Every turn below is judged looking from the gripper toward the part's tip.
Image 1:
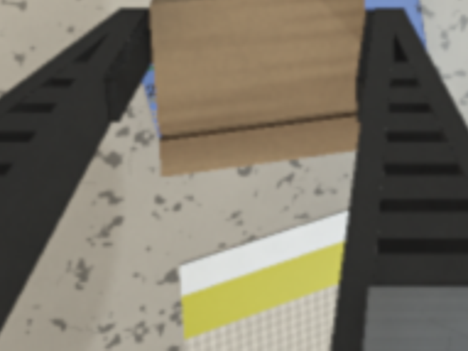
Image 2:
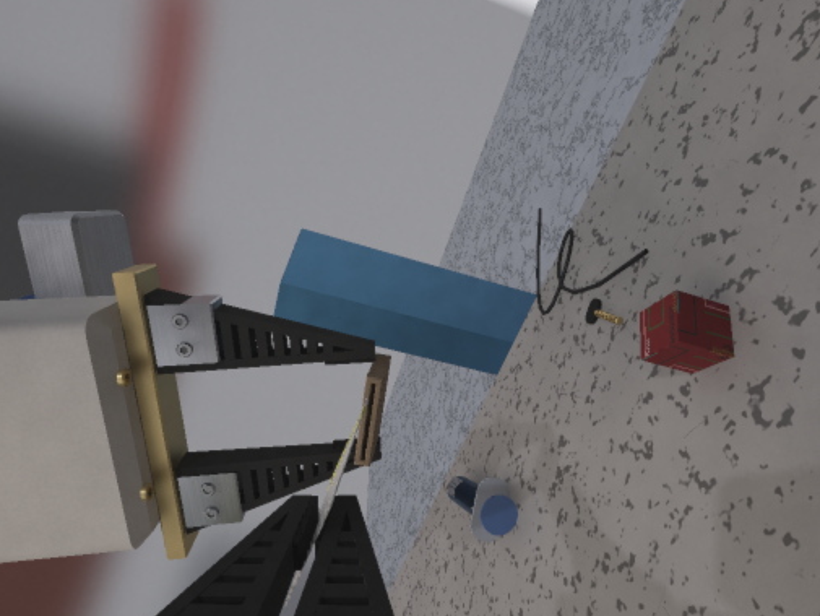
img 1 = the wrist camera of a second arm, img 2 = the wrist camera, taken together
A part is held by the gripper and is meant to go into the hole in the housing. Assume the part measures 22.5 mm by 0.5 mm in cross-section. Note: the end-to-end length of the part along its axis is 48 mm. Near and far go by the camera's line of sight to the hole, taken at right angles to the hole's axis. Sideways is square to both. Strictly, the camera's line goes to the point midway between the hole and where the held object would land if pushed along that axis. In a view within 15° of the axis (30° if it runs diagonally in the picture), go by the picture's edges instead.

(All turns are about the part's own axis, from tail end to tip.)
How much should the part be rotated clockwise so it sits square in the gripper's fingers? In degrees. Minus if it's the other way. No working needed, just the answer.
-24
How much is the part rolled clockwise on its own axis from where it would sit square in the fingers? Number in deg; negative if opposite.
24
